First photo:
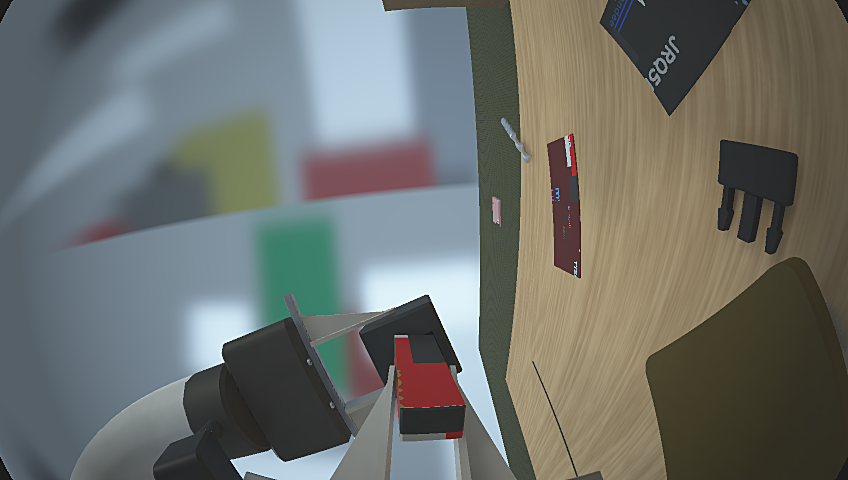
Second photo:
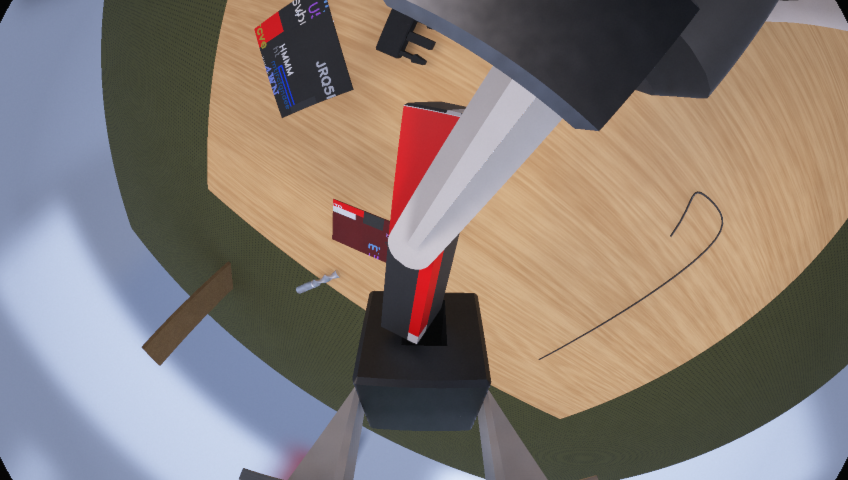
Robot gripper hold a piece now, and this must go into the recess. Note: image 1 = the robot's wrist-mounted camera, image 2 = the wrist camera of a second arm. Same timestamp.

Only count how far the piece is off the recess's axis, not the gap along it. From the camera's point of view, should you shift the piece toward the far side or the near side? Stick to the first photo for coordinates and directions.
The far side
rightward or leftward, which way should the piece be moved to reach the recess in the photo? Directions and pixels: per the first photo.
rightward
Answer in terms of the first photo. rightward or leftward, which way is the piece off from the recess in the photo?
leftward
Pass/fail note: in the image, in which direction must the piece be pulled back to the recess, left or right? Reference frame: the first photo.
Right
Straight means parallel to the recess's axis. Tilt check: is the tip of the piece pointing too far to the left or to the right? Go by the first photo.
left
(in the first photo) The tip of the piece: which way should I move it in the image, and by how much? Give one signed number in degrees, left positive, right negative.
-5°
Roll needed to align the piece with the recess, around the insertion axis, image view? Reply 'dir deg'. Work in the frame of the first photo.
ccw 25
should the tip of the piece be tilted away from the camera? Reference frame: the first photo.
yes
